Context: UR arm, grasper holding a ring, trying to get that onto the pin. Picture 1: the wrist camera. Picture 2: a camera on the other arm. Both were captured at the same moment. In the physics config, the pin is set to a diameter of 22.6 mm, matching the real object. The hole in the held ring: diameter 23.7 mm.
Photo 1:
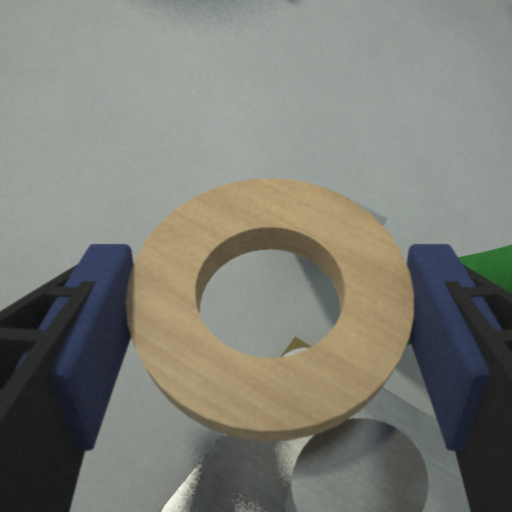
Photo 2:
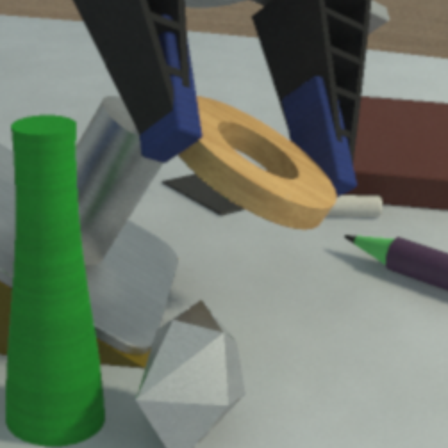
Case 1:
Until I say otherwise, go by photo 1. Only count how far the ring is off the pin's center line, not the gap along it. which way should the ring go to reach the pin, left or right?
right
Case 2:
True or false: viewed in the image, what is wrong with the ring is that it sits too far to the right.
False
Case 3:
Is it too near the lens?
No
